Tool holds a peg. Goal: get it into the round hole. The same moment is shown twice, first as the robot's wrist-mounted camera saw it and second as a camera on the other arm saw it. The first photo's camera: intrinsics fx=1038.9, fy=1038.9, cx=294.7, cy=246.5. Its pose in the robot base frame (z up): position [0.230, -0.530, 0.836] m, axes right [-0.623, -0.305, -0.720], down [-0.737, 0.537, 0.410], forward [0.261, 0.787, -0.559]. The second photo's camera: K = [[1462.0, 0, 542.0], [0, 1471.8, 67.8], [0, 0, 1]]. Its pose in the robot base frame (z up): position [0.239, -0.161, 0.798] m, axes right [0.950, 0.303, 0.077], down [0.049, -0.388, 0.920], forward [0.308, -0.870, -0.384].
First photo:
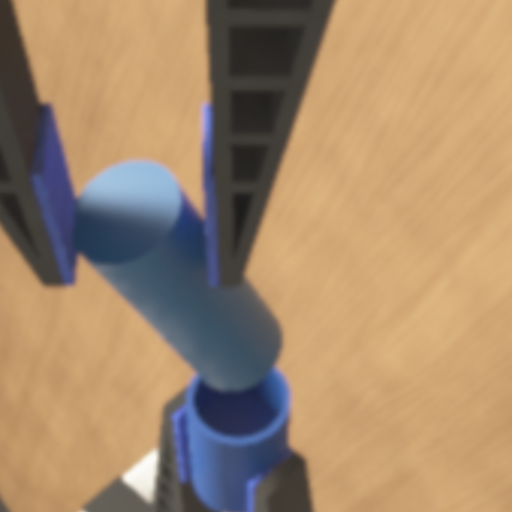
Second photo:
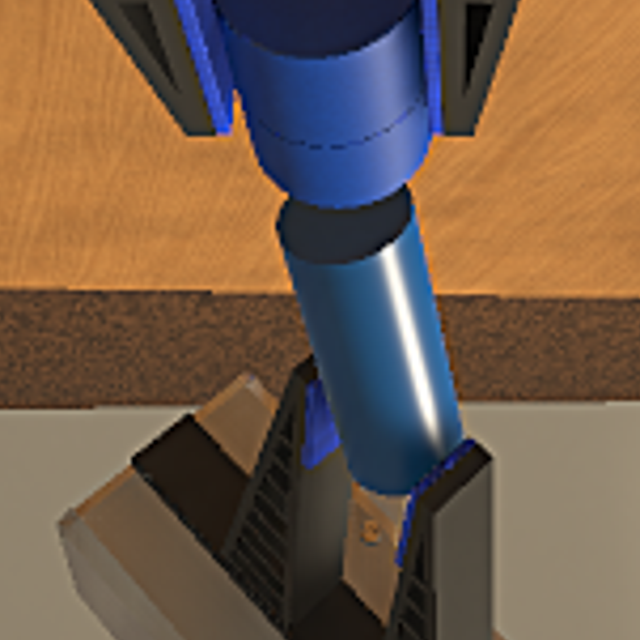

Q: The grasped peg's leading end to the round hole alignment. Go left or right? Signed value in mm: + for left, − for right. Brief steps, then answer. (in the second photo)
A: Leading end at (344, 213), round hole at (342, 125)
Gap along the axis ≈ 22.7 mm
Pushed straight in, it lands at (330, 135)
Its miss has a component of 13.2 px left
Scale that way ≈ 8.05 px/mm
Offset = 13.2 / 8.05 = 1.6 mm
Answer: -1.6
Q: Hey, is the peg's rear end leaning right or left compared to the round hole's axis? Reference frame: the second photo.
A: right
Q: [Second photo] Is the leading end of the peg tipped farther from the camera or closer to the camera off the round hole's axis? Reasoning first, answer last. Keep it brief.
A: Leading end at (344, 213)
50 mm back along its center line: (402, 437)
If it were straight, that would be at (367, 343)
The difference has a component of 106.2 px closer to the camera
At about 5.91 px/mm, that's 106.2 / 5.91 = 18.0 mm
Its rear end leans asin(18.0 / 50) = 21° that way, so its leading end points farther from the camera
Answer: farther
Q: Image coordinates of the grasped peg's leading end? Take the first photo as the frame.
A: (237, 345)
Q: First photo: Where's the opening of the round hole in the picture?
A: (238, 397)
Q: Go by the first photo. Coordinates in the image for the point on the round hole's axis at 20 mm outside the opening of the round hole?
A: (237, 345)
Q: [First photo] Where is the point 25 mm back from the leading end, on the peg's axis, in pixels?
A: (189, 288)
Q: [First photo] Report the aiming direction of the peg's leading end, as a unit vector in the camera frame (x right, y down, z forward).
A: [0.30, 0.48, 0.82]
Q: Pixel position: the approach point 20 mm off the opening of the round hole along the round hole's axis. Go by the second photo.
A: (353, 196)
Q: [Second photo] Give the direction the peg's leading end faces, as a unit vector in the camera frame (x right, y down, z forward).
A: [-0.10, -0.77, -0.63]
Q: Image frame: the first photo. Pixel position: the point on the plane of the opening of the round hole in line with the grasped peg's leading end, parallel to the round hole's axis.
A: (238, 405)
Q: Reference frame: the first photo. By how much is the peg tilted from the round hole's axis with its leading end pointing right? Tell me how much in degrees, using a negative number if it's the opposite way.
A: 20
